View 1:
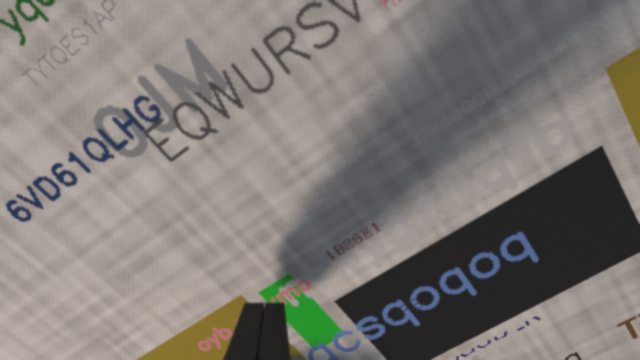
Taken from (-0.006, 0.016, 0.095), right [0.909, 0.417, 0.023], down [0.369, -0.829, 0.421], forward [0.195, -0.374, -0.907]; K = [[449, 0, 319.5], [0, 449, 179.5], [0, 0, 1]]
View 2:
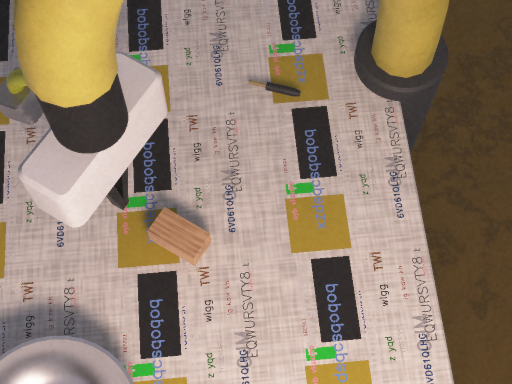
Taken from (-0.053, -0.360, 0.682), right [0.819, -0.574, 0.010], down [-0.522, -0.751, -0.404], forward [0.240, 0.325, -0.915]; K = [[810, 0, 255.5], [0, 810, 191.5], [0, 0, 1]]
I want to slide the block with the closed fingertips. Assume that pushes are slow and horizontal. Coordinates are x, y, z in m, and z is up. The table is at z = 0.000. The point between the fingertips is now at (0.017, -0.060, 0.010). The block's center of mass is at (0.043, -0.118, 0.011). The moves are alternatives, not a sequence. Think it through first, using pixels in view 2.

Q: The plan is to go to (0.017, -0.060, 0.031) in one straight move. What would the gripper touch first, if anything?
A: Path of the gripper's tip: (120, 202) to (116, 193)
Height above the table: 0.010 m to 0.031 m
Nothing is in the way.
Answer: Nothing

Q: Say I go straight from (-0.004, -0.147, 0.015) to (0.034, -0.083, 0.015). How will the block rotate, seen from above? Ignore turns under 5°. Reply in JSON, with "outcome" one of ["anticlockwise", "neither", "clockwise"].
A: Center of mass: (179, 236)
Path: (151, 290) to (149, 209)
Looking along the push, its line passes 0.025 m left of the center of mass.
Pushing on the left turns it clockwise.
Answer: {"outcome": "clockwise"}
